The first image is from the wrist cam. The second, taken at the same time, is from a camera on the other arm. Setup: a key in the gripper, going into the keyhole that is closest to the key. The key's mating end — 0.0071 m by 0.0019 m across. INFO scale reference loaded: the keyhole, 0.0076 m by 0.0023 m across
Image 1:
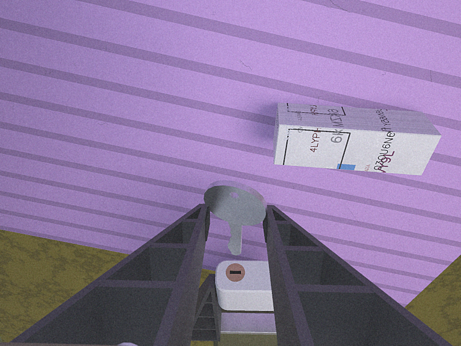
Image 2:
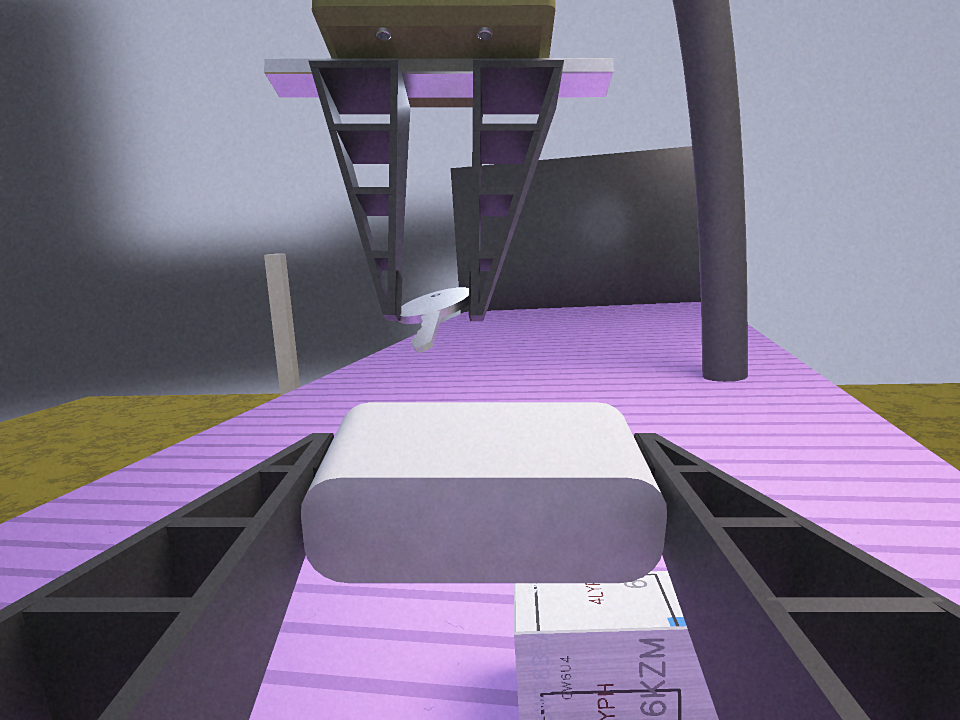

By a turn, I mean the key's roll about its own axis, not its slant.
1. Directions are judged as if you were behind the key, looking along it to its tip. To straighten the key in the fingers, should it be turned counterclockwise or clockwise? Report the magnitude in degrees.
15° counterclockwise
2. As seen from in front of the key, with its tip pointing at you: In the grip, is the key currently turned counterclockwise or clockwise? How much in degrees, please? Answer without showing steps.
15° counterclockwise
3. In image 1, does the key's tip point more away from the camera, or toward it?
away
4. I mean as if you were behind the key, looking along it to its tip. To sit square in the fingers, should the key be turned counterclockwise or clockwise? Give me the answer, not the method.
counterclockwise
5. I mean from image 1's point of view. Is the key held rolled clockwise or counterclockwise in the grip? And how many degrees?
15° clockwise
